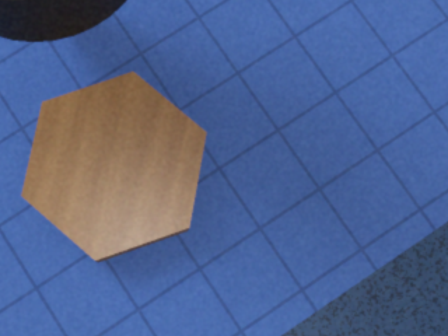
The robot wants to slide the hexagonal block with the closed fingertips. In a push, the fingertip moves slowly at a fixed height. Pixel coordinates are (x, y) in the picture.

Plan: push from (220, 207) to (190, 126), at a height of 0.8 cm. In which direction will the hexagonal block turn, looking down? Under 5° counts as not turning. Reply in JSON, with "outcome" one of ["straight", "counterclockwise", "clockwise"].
{"outcome": "counterclockwise"}
